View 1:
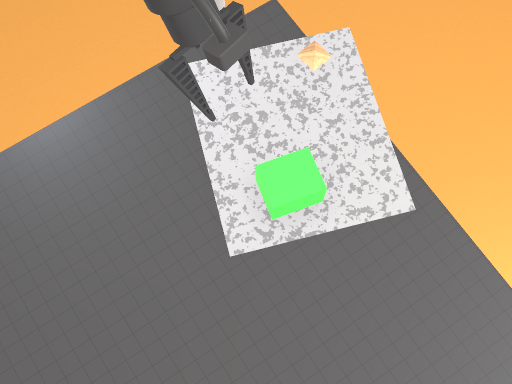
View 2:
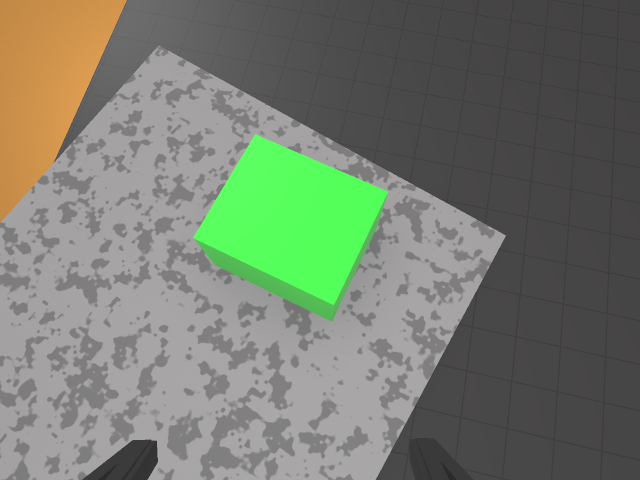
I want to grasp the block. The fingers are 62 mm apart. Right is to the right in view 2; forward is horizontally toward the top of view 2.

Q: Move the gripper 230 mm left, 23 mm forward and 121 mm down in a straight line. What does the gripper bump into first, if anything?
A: Nothing
